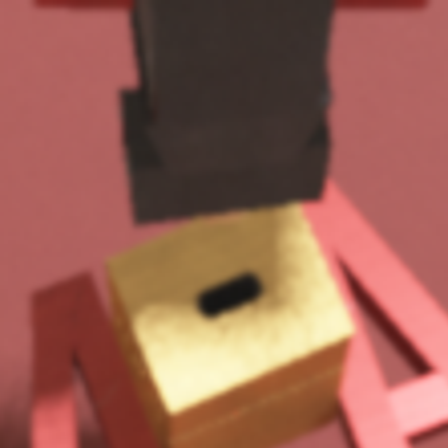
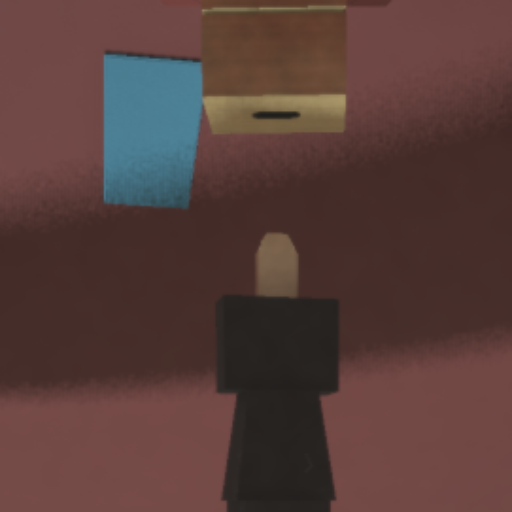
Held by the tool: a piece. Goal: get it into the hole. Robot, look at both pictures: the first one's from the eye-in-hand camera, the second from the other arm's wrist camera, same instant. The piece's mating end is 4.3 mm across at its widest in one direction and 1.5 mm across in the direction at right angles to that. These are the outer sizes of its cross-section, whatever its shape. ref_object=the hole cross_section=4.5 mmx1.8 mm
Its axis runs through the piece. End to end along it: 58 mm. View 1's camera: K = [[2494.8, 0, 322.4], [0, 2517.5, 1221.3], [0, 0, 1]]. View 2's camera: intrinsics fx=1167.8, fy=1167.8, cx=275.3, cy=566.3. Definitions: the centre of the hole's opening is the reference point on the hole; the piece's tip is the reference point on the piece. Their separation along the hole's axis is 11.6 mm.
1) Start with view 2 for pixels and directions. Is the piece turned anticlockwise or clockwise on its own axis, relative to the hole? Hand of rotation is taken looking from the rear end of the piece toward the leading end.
Clockwise
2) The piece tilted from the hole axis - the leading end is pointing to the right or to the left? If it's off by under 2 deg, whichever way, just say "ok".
ok
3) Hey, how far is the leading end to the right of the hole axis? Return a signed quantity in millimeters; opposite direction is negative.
0.0
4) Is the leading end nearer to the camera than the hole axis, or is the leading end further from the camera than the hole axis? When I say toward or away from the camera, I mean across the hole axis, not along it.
Further
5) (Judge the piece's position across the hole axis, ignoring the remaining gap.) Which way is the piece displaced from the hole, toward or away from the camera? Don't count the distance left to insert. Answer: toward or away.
away
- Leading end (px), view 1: (222, 215)
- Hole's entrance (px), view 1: (229, 295)
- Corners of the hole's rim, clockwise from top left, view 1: (194, 296), (253, 270), (264, 295), (205, 320)
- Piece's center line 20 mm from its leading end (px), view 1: (226, 91)
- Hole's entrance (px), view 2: (276, 115)
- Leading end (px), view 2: (276, 234)
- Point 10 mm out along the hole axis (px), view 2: (276, 214)
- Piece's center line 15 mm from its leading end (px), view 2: (277, 379)
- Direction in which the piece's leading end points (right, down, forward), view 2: [0.00, -1.00, -0.05]
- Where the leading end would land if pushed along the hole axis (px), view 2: (276, 120)
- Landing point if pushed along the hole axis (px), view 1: (220, 274)
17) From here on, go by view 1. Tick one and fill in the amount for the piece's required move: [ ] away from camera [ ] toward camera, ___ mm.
Toward camera, 1.4 mm
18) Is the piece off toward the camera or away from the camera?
away from the camera
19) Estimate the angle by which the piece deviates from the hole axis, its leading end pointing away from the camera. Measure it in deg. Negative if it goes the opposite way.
0
